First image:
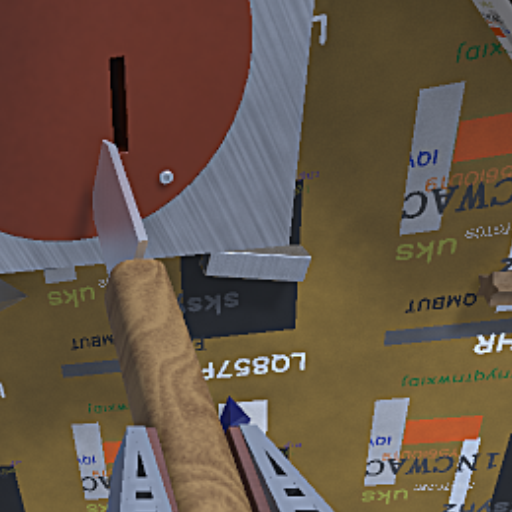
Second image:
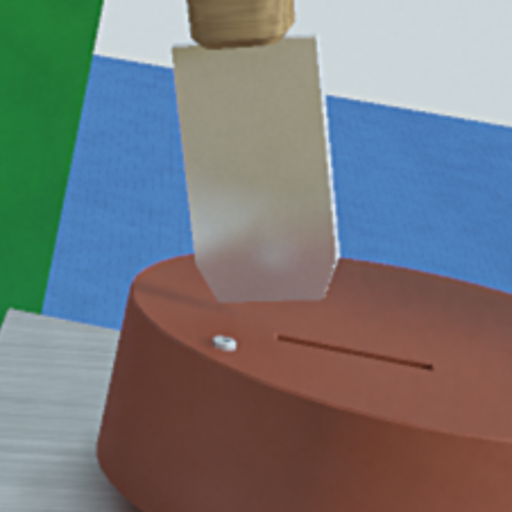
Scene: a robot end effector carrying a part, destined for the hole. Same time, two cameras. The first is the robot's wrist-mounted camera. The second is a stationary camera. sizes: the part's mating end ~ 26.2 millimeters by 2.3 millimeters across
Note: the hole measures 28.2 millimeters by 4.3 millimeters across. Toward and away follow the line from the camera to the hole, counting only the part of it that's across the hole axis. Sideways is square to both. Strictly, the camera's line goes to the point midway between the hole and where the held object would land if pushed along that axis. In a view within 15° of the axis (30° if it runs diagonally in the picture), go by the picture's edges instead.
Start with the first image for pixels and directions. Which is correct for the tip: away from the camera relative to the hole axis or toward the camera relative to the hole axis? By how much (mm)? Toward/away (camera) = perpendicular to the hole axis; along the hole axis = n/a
Away, 14.7 mm
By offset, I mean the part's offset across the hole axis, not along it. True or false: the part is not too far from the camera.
False
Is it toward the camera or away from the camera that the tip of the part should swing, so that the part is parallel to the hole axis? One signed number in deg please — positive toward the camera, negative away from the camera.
-18.6
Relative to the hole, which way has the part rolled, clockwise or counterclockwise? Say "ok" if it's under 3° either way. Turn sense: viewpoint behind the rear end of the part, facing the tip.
Clockwise
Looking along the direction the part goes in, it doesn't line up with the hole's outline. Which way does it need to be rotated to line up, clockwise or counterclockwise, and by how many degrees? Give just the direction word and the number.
counterclockwise 11.0
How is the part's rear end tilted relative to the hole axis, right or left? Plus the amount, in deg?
Right, 1.9°
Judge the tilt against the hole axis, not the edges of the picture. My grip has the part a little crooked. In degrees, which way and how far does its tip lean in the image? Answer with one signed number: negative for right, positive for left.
1.9°
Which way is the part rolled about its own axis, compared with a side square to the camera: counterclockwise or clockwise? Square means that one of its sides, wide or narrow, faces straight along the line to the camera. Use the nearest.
Clockwise
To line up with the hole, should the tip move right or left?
Right
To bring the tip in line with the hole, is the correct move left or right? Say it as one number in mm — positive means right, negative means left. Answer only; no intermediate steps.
10.2
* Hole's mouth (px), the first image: [119, 107]
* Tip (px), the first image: [99, 167]
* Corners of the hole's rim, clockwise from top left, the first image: [109, 58], [124, 56], [128, 152], [114, 154]
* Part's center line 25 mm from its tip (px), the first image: [114, 218]
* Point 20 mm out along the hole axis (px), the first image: [125, 123]
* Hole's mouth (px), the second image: [354, 351]
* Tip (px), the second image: [271, 299]
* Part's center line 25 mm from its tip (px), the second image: [257, 172]
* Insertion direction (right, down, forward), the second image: [-0.14, 0.91, 0.38]
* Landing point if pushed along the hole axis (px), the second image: [265, 323]
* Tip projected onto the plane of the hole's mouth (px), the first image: [98, 163]
